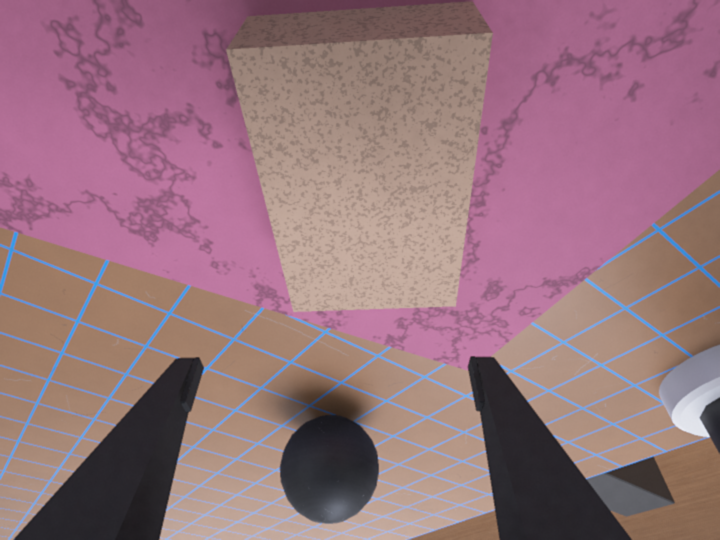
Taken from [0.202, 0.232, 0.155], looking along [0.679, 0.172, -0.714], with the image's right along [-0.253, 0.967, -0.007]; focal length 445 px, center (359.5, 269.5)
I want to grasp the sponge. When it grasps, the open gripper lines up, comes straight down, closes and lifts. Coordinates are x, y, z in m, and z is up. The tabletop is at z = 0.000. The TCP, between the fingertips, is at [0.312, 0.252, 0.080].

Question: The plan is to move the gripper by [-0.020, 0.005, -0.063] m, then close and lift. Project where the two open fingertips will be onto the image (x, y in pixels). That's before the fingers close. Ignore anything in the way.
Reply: [260, 189] and [475, 187]

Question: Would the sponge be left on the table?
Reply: No

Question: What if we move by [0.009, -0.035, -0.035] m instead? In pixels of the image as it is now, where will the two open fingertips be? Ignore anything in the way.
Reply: [127, 278] and [349, 276]

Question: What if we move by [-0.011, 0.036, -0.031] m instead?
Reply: [332, 283] and [562, 282]
